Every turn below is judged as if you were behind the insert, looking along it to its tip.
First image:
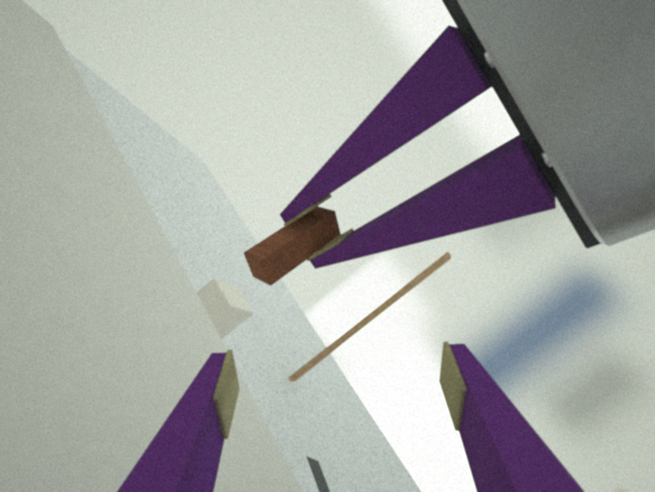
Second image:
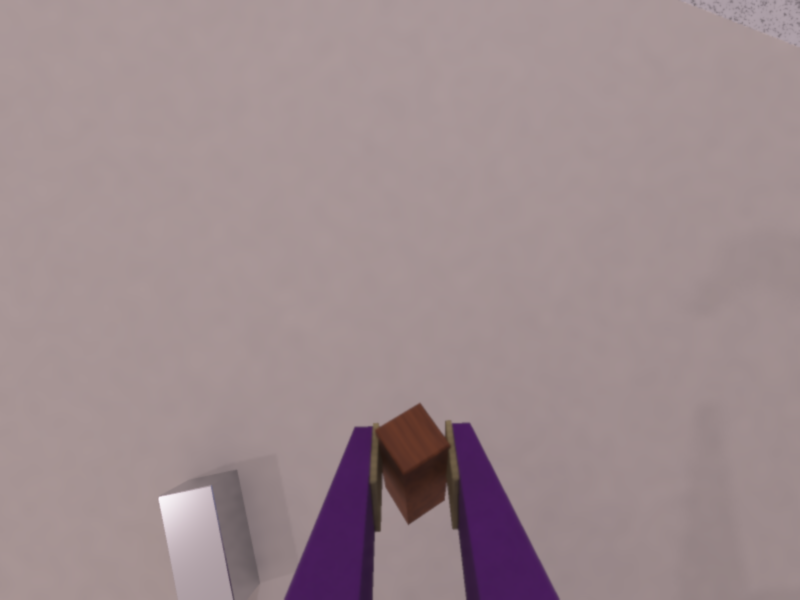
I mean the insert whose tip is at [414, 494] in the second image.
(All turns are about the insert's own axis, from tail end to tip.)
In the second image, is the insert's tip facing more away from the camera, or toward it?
away
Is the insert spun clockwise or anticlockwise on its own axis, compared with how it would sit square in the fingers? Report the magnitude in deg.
anticlockwise, 31 degrees
